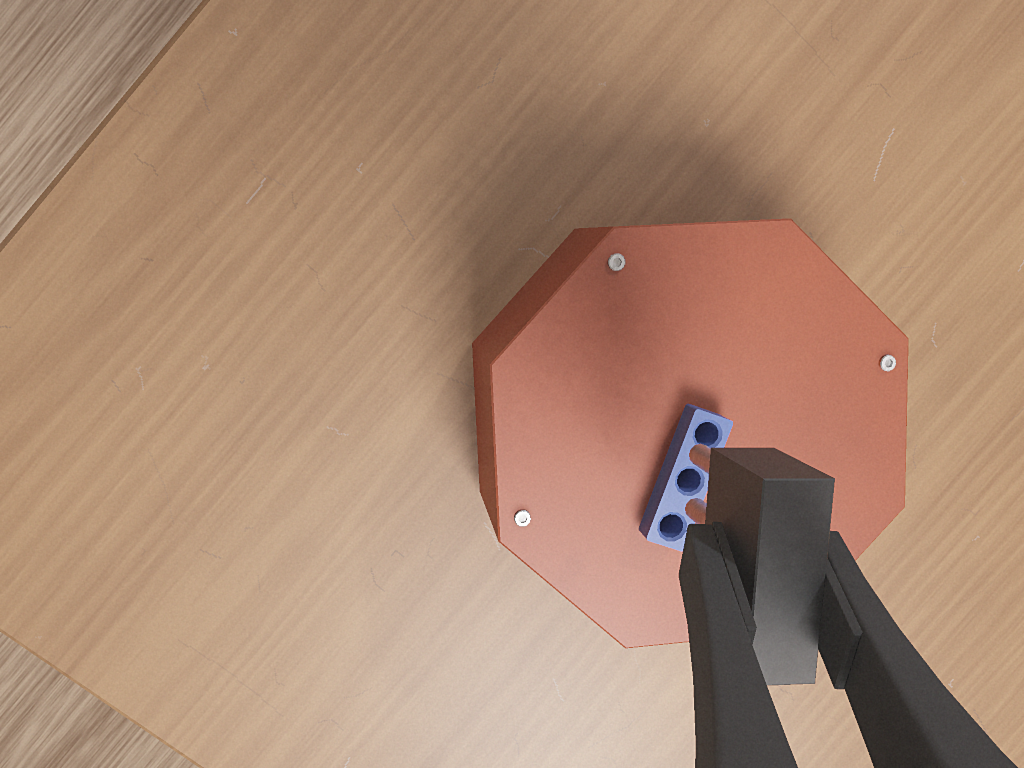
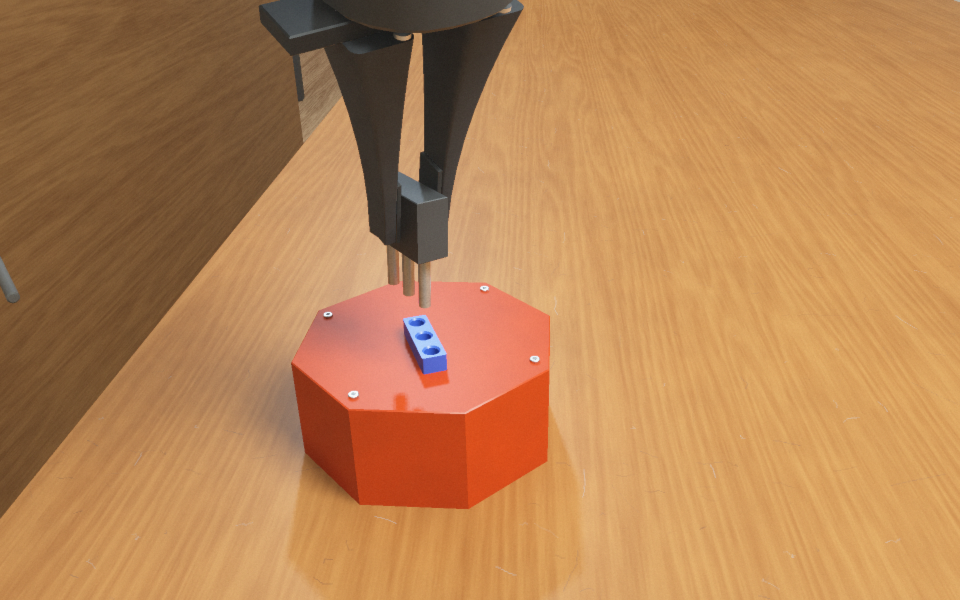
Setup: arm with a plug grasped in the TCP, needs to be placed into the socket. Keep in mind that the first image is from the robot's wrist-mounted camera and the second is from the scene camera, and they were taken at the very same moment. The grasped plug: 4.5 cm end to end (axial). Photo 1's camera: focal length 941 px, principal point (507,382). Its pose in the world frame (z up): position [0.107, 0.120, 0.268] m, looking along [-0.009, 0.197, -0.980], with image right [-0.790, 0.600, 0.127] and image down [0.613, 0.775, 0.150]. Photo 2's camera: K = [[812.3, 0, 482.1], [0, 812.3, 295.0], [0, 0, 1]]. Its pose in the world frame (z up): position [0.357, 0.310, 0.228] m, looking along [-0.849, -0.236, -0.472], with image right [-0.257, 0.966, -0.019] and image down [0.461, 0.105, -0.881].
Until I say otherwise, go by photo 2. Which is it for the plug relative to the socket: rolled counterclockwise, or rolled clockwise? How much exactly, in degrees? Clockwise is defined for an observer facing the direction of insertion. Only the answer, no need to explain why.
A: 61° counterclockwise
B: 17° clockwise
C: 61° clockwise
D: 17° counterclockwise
D
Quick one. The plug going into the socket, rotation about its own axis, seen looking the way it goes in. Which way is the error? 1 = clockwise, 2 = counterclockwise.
2
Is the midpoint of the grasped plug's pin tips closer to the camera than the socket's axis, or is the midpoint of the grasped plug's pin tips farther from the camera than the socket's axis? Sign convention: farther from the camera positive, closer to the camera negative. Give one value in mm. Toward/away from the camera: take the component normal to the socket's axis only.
-3
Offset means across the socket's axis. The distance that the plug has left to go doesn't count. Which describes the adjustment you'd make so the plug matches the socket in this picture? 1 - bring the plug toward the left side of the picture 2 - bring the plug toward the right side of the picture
2
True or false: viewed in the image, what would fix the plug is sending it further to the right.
True
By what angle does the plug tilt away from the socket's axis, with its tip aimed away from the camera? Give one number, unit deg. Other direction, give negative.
-1
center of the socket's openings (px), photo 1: (689,481)
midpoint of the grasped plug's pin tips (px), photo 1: (695,508)
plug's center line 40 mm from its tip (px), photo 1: (777,573)
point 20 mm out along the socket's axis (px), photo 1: (718,504)
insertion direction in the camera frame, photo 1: [-0.13, -0.15, 0.98]
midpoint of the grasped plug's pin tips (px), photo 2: (409,293)
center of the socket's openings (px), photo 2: (423,335)
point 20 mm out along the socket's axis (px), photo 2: (421,293)
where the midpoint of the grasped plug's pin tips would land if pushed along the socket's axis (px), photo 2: (412,340)
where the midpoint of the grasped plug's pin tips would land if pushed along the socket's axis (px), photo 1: (665,482)
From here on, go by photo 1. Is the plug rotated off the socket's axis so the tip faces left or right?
left
